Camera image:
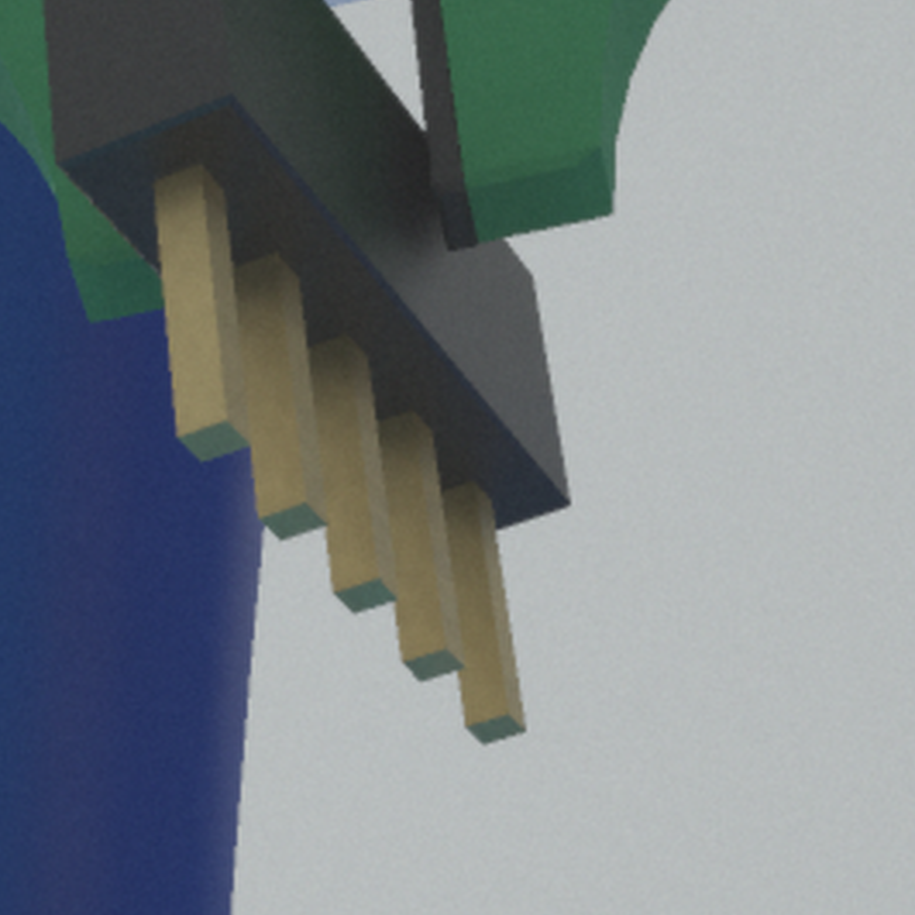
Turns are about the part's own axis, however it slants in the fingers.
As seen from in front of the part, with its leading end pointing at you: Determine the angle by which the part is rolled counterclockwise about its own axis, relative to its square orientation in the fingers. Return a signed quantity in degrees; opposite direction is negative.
+14
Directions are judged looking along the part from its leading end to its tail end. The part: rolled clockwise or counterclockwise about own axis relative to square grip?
Counterclockwise
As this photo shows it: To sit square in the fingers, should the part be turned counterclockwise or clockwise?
Clockwise
